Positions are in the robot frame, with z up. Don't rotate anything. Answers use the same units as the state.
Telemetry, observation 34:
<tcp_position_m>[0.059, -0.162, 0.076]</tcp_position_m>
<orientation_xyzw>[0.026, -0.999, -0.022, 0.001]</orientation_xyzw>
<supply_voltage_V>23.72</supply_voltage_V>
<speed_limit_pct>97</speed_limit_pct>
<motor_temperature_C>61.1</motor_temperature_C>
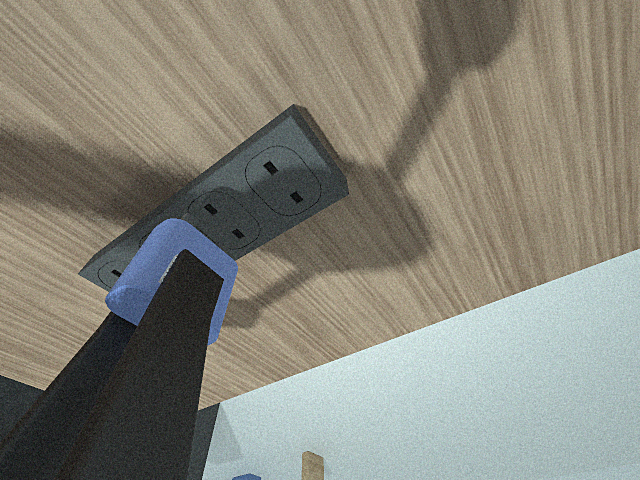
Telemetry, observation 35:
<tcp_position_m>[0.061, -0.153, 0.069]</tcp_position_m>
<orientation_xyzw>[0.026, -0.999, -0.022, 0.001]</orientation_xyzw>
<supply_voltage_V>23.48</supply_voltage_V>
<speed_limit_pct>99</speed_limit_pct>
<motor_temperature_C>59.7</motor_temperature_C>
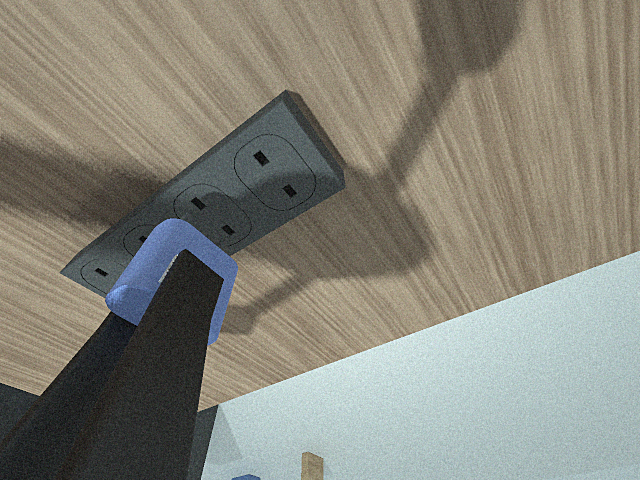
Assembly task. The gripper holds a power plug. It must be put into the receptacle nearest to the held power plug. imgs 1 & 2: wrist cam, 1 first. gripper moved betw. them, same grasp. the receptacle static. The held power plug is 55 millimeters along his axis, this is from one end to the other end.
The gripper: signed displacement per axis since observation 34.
[0.002, 0.009, -0.007]
